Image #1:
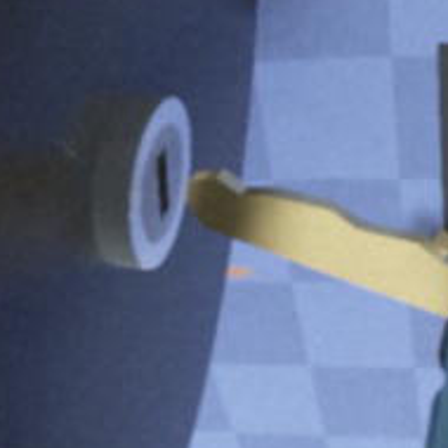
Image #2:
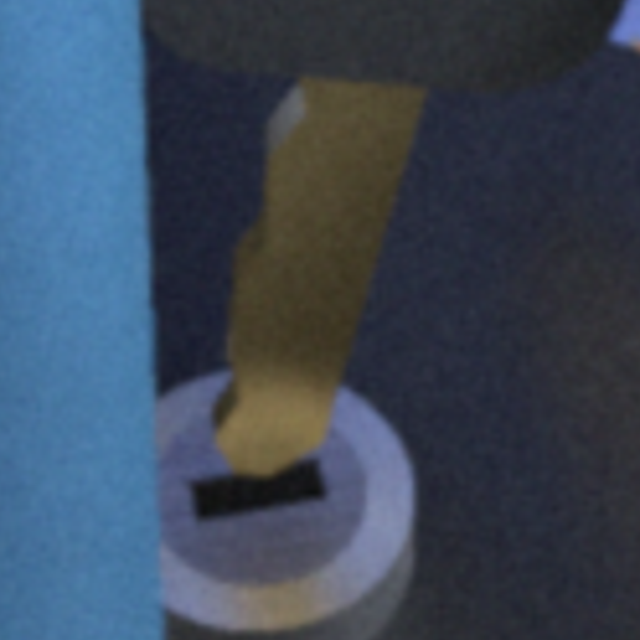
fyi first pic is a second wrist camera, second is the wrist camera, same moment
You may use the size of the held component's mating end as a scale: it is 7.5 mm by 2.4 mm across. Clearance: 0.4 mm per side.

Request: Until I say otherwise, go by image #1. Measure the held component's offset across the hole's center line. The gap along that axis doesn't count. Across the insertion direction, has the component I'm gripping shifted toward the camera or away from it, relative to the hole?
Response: It has shifted toward the camera.

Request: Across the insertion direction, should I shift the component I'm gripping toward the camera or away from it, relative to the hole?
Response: I should shift it away from the camera.

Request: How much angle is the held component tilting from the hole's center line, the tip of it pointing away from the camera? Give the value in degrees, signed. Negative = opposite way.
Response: -1

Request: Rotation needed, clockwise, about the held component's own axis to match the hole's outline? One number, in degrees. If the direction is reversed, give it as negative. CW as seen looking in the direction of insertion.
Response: -7

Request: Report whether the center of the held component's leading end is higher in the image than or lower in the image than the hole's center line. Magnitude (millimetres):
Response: higher, 0.2 mm

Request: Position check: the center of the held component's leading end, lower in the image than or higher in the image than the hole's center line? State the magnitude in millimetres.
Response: higher, 0.2 mm
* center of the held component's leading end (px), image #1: [190, 185]
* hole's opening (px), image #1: [162, 183]
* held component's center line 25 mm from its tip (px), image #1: [399, 262]
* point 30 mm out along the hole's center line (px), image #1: [424, 221]
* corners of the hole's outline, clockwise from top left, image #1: [165, 144], [169, 206], [160, 222], [155, 159]
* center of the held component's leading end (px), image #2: [250, 456]
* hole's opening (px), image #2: [258, 490]
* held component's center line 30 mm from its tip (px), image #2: [348, 91]
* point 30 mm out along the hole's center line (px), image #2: [249, 106]
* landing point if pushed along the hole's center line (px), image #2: [251, 497]
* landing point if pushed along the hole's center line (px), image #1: [161, 182]
